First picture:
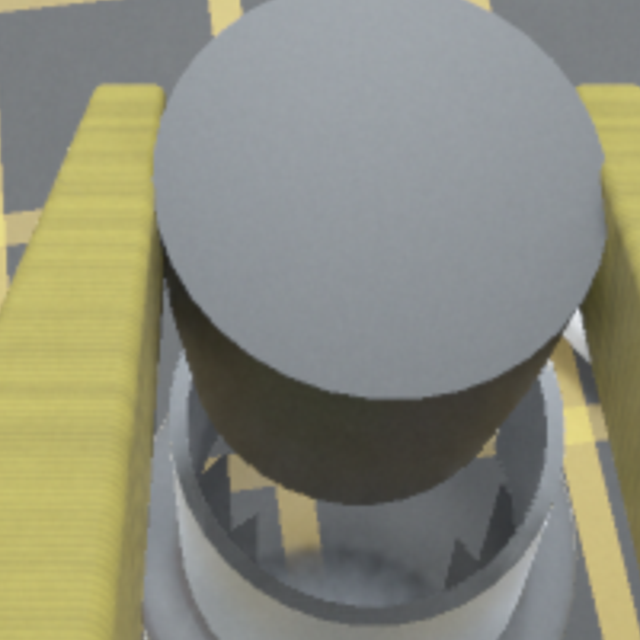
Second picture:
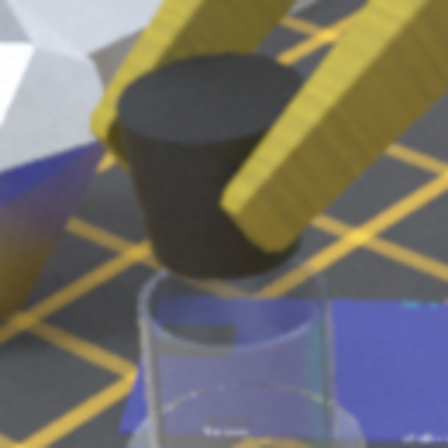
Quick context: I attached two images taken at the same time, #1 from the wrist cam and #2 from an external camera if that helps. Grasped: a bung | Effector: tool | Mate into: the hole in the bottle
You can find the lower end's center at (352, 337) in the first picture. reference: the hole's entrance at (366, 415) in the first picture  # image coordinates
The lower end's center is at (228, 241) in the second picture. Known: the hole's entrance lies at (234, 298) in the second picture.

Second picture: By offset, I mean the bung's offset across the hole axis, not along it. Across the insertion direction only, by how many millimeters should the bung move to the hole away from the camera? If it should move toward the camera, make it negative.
+2.2 mm

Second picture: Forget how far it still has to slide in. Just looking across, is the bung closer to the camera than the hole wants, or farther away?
closer

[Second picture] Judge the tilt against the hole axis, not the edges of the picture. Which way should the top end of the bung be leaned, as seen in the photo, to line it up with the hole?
Right

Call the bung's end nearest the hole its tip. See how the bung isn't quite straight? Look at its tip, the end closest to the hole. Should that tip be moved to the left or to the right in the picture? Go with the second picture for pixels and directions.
Left

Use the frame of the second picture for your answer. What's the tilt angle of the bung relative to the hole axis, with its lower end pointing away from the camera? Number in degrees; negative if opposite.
-1

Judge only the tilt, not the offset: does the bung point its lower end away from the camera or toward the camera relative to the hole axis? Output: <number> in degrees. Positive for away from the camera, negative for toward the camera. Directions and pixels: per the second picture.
-1

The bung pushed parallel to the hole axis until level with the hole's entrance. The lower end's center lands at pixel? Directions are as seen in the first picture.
(346, 395)

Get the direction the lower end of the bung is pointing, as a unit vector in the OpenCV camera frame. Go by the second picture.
[0.08, 0.83, 0.55]

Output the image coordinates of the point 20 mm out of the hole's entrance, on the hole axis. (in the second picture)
(226, 190)

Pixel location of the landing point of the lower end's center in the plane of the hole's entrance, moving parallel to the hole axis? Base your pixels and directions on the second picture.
(233, 305)

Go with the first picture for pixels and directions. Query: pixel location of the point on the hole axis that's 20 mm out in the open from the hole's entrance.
(378, 315)

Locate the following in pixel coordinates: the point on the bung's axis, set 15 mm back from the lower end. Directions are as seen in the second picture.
(218, 157)

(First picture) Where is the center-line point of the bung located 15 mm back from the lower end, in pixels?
(367, 247)
